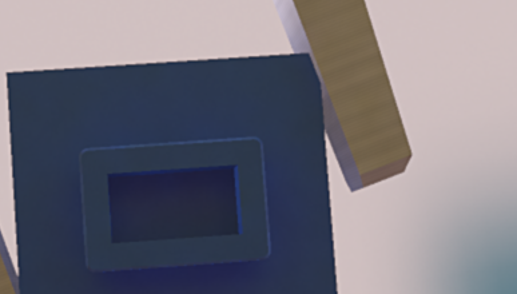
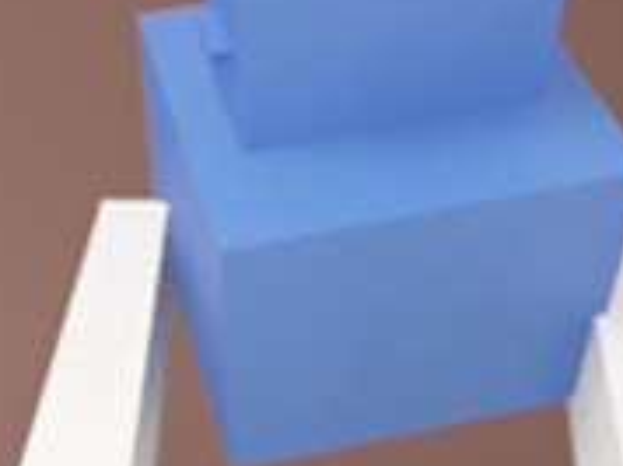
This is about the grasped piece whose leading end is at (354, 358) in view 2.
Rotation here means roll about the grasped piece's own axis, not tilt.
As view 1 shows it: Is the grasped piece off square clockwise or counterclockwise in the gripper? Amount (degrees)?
Clockwise, 17 deg
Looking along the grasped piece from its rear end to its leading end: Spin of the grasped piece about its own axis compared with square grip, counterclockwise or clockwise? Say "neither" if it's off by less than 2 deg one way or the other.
Counterclockwise
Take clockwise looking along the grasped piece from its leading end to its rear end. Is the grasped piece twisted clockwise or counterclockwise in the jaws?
Clockwise
